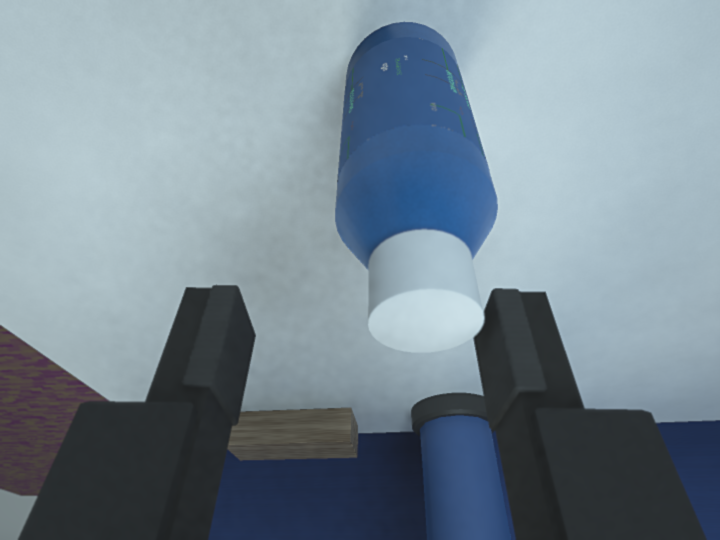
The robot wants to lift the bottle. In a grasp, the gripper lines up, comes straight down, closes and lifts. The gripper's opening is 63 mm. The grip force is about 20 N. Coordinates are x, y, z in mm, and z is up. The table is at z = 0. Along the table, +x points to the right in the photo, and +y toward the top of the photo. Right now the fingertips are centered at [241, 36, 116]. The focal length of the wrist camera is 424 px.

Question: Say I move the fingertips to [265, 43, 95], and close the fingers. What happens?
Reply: It's held firmly, and lifts cleanly.

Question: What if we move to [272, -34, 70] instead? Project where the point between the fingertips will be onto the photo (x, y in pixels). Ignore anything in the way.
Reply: [429, 317]

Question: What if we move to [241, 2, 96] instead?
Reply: [364, 320]
